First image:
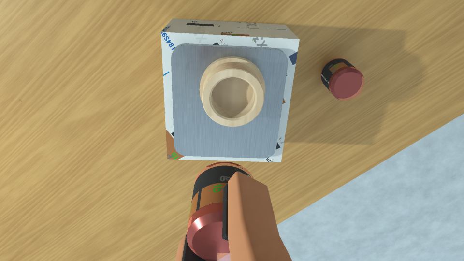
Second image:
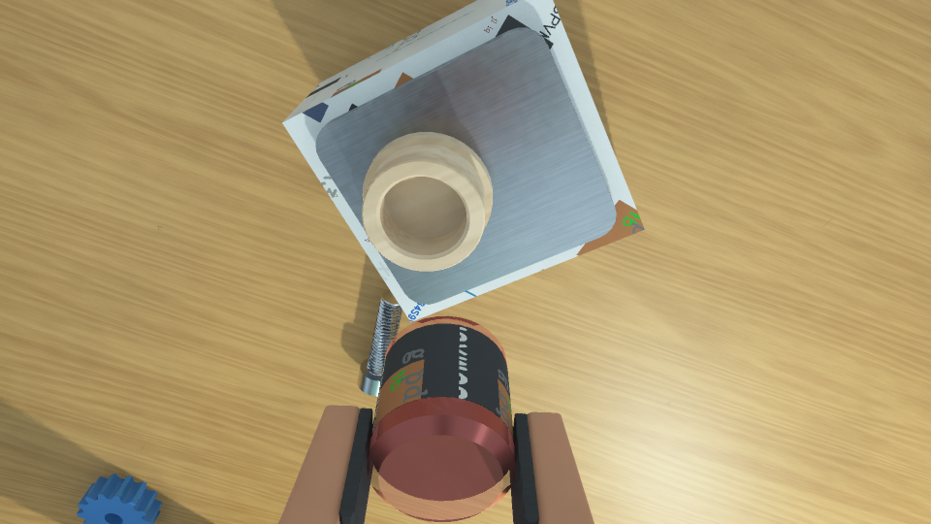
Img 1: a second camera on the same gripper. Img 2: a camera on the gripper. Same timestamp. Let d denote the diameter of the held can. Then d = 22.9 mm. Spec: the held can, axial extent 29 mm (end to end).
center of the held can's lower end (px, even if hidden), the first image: (224, 183)
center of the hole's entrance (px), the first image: (233, 99)
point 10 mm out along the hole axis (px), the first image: (233, 106)
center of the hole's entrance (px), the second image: (422, 218)
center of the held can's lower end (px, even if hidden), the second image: (446, 359)
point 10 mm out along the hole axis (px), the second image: (419, 235)
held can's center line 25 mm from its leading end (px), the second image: (441, 460)
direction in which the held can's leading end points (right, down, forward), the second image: [-0.01, -0.50, 0.86]
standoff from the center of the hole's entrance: 61.6 mm
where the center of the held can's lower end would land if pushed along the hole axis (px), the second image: (461, 218)
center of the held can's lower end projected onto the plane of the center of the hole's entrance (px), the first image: (224, 115)
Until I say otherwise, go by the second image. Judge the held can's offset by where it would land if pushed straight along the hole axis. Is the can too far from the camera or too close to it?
Too close to the camera, by 2.1 mm.
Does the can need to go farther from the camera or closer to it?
Farther from the camera, by 2.1 mm.
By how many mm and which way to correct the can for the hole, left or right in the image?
10.5 mm left
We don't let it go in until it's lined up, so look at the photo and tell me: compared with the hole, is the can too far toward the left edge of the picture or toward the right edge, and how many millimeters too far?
Toward the right edge, 10.5 mm
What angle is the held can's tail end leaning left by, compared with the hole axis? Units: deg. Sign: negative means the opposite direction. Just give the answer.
-3
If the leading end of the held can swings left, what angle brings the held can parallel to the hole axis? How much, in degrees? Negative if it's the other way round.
-3
